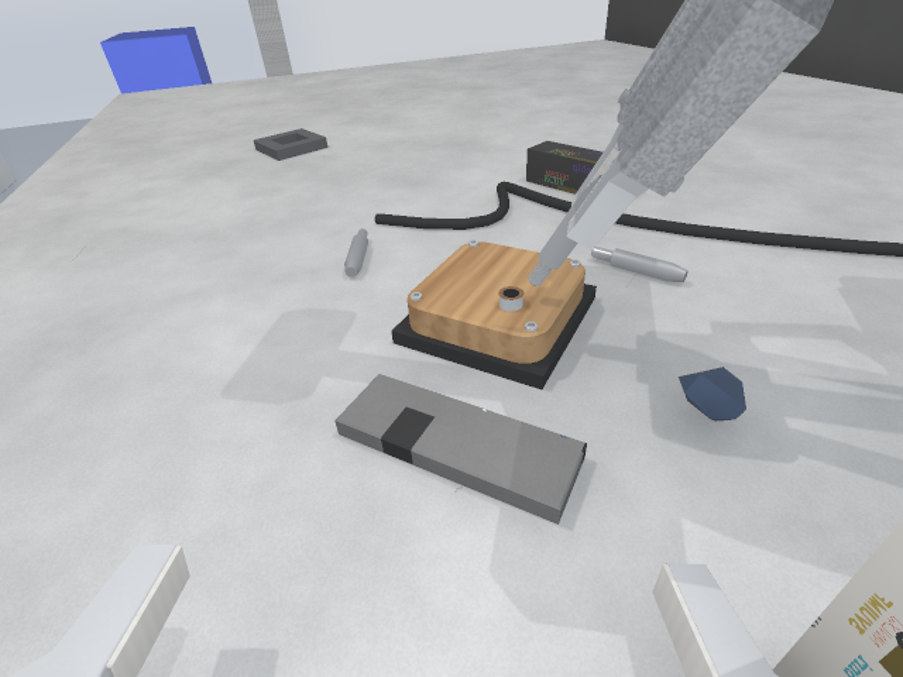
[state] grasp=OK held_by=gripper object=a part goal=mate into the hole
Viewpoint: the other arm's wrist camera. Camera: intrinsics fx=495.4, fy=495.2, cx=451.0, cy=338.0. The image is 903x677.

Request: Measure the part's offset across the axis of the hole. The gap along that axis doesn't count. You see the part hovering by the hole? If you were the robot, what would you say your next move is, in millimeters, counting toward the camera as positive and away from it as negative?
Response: +3.6 mm
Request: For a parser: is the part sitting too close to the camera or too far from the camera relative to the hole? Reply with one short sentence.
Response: It is too far from the camera.
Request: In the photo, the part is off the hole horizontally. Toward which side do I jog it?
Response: The left side
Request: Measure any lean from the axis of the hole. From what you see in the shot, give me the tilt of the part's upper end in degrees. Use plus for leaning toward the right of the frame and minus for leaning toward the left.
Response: 27°
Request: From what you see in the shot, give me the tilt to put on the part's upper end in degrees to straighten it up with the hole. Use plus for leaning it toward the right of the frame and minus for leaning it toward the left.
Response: -27°
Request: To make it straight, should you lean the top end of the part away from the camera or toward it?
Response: away
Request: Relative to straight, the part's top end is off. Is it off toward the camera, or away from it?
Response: toward
